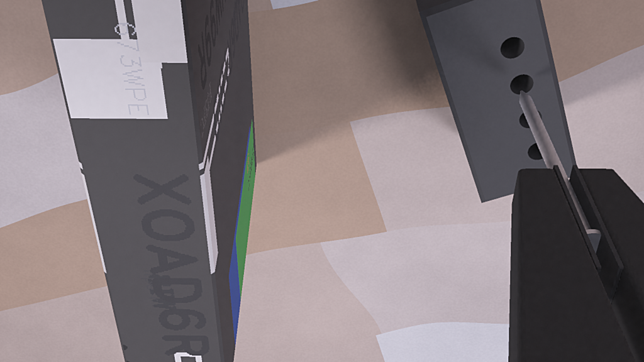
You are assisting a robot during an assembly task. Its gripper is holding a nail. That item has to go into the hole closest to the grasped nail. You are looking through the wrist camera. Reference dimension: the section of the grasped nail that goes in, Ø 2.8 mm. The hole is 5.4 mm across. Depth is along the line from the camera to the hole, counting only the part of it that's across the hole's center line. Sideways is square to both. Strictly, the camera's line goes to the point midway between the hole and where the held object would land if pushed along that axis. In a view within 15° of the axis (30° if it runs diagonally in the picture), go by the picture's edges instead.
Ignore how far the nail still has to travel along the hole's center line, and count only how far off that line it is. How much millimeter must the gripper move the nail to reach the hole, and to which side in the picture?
1 mm to the right
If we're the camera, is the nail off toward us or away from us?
toward us
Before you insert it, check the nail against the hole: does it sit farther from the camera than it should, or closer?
Closer
